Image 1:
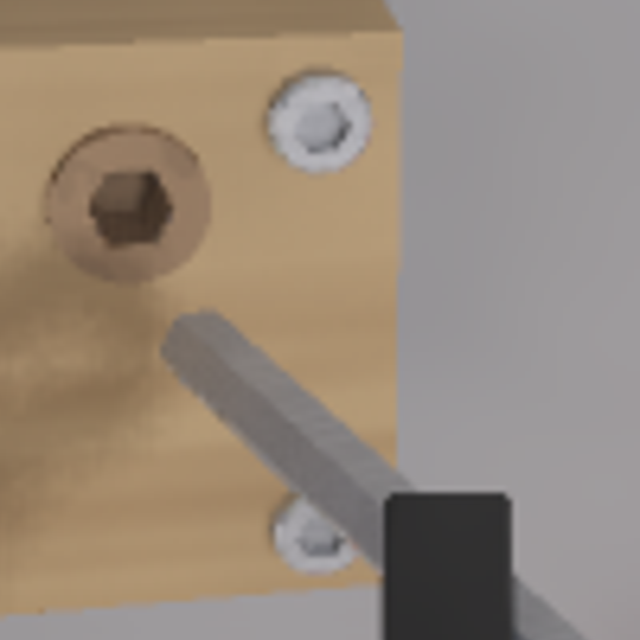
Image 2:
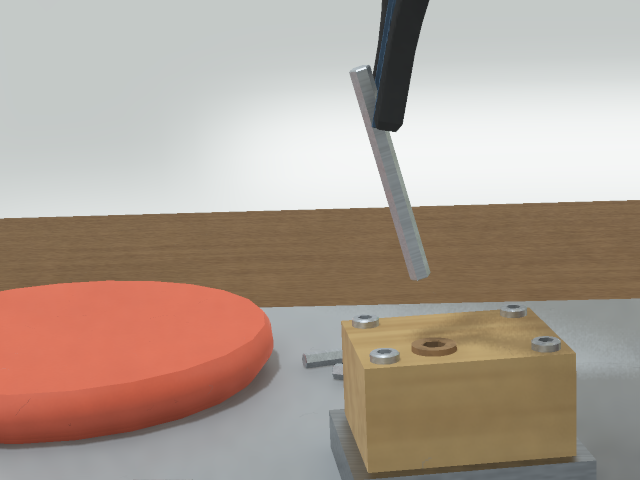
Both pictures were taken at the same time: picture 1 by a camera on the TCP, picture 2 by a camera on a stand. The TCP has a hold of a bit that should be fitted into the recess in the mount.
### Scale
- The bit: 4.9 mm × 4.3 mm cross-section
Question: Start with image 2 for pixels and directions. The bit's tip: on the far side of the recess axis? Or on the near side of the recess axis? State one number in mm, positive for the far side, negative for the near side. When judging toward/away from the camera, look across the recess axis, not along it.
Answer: 2.1
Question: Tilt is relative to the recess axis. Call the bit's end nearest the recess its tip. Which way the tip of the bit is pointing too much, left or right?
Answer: It points too much to the right.
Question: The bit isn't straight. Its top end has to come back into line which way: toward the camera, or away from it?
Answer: away
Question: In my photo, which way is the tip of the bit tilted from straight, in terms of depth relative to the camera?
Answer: Away from the camera
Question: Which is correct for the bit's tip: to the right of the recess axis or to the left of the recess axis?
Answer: left
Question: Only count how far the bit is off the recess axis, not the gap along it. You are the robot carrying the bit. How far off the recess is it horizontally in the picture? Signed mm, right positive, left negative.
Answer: -2.6 mm
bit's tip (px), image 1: (195, 343)
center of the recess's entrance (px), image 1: (130, 209)
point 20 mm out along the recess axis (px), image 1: (166, 339)
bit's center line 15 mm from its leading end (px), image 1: (295, 436)
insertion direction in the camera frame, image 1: [-0.20, -0.49, 0.85]
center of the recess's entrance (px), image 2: (434, 343)
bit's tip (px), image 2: (420, 277)
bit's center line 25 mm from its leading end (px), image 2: (391, 177)
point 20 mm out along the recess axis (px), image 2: (431, 260)
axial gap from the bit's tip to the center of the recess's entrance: 15.5 mm
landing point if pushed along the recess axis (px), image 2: (422, 341)
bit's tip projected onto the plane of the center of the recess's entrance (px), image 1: (166, 243)
